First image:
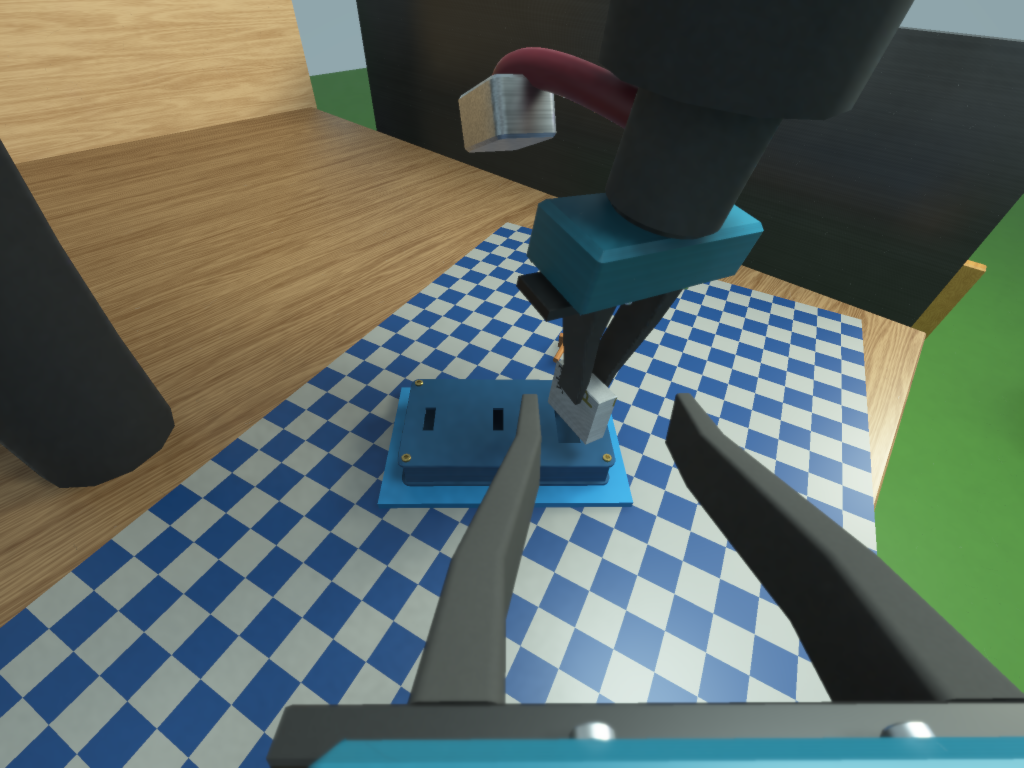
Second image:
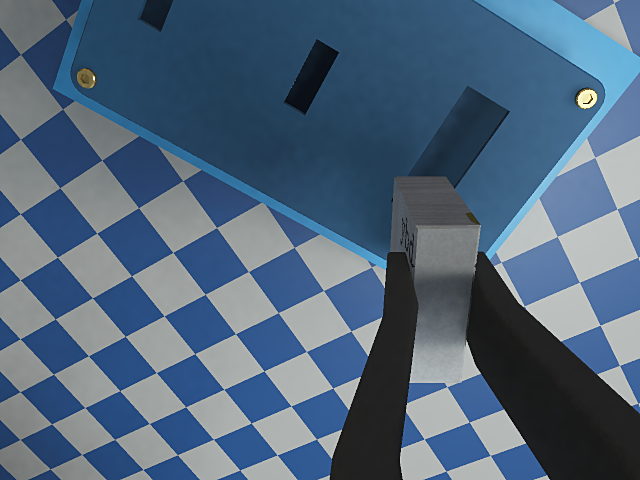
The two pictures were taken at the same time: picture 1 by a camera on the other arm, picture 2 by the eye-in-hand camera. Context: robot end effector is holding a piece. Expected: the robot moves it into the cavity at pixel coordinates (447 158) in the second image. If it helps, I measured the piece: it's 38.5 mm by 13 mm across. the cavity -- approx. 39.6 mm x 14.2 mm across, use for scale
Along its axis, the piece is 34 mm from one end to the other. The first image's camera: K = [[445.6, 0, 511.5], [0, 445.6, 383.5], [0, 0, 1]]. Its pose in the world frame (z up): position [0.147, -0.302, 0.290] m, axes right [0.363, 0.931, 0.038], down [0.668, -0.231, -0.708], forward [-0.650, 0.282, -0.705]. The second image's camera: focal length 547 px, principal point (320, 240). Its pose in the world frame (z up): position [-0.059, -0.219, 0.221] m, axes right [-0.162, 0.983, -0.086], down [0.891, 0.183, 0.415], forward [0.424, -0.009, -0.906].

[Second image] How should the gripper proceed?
Tilt the piece's rear end 5.2° left, pivoting on its leading end. Turn it 29.2° clockwise, as seen from its rear end. Shift the piece 15.1 mm right and 13.2 mm toward the camera. Then guide it straight in.

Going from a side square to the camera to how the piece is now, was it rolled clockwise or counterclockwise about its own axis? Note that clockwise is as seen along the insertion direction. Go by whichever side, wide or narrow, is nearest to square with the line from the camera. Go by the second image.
clockwise
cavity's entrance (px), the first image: (565, 419)
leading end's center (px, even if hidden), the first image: (574, 419)
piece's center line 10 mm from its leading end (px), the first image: (577, 407)
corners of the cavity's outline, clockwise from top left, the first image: (552, 397), (572, 397), (580, 442), (558, 442)
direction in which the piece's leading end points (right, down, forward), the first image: [-0.11, 0.74, 0.66]
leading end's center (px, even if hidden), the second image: (414, 245)
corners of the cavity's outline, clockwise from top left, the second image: (467, 85), (510, 111), (429, 224), (390, 201)
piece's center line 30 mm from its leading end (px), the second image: (436, 302)
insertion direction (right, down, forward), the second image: [0.09, -0.41, 0.91]
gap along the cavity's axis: 23.0 mm
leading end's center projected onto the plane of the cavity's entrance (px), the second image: (409, 213)
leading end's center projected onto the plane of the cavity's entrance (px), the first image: (569, 443)

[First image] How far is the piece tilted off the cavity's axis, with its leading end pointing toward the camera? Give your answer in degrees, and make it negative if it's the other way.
4.3

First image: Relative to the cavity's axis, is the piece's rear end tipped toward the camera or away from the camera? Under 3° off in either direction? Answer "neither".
away
